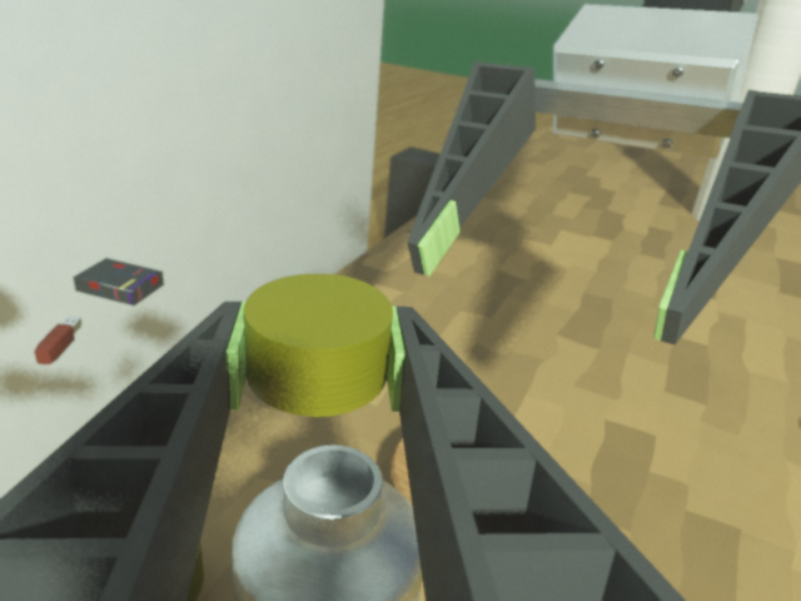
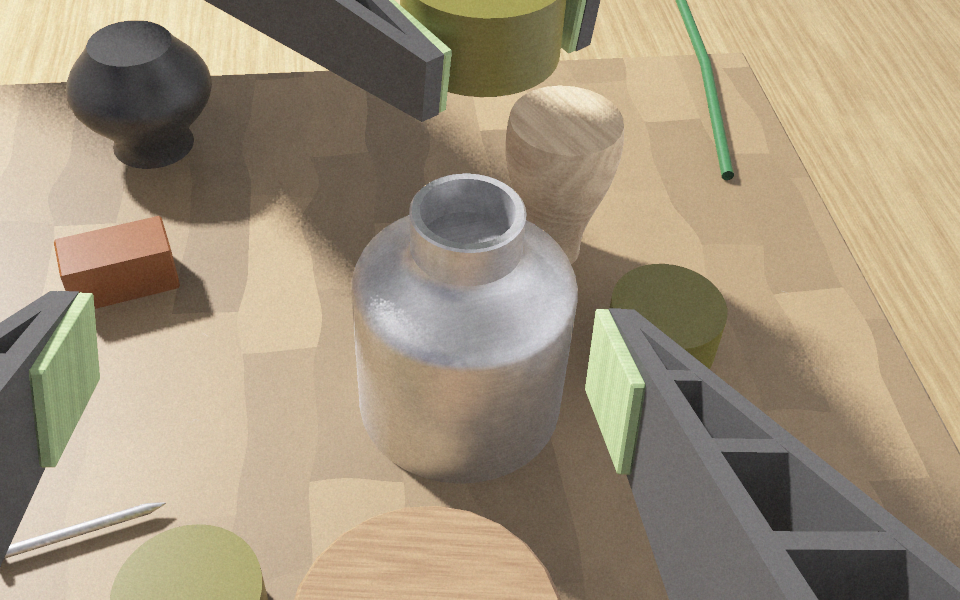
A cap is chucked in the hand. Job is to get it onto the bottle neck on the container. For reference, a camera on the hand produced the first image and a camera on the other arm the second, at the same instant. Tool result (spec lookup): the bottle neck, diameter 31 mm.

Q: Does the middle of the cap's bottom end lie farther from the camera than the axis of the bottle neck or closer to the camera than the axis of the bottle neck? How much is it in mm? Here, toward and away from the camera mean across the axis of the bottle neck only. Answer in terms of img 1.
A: Closer, 4.8 mm

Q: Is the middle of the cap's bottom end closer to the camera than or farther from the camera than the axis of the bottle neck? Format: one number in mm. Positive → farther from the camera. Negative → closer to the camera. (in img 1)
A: -4.8

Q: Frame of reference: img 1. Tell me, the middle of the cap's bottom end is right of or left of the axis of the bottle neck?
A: Left

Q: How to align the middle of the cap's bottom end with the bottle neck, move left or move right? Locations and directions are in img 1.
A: Right
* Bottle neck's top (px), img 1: (333, 478)
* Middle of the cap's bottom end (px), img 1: (317, 372)
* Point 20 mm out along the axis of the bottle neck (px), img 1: (336, 429)
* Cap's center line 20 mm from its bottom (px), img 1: (319, 308)
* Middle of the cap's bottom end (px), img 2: (480, 50)
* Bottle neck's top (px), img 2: (468, 210)
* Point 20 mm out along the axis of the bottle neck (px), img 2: (470, 150)
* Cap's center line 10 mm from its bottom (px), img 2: (482, 13)
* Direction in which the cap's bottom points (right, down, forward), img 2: [-0.04, 0.68, 0.73]
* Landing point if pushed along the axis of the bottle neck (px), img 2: (473, 191)
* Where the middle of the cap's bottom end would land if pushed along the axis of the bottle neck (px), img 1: (314, 489)
